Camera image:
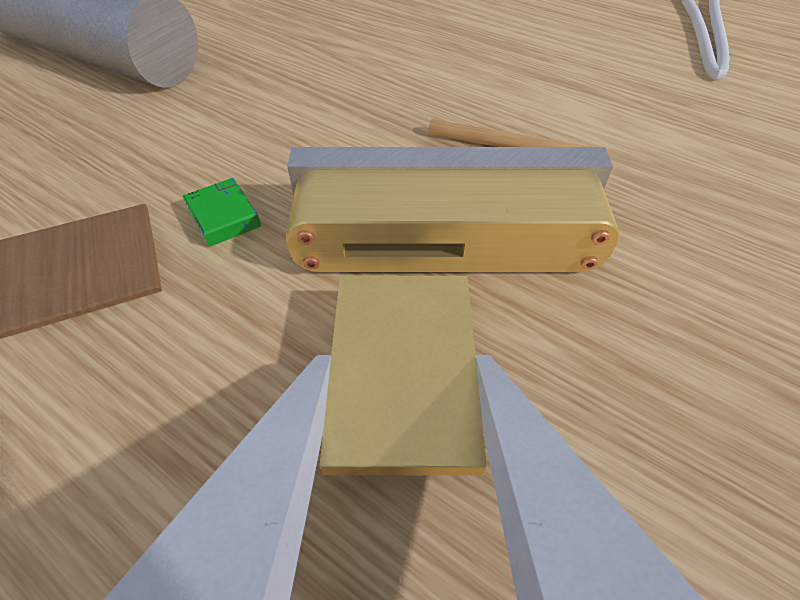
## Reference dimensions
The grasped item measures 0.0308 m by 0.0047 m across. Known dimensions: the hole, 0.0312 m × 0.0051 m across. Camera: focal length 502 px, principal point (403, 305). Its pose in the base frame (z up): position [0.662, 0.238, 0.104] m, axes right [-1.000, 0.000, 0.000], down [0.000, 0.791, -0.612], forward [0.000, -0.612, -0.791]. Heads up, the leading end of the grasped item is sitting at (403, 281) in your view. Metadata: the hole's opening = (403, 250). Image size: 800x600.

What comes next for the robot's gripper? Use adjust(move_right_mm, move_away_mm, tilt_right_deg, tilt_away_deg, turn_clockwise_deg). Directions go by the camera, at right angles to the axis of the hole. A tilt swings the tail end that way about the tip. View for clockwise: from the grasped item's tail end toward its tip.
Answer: adjust(0.0, 0.0, 0, 0, 0)
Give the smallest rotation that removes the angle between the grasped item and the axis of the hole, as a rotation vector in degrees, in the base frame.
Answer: [0, 0, 0]
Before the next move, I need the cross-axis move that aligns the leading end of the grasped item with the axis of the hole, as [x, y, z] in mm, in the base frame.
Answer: [0.0, 0.0, 0.0]
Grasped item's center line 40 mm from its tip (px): (403, 436)
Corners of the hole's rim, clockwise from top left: (342, 243), (465, 243), (463, 257), (344, 257)
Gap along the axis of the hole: 10.5 mm
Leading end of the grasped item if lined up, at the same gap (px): (403, 281)
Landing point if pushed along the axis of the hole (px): (403, 250)
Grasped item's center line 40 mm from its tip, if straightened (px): (403, 436)
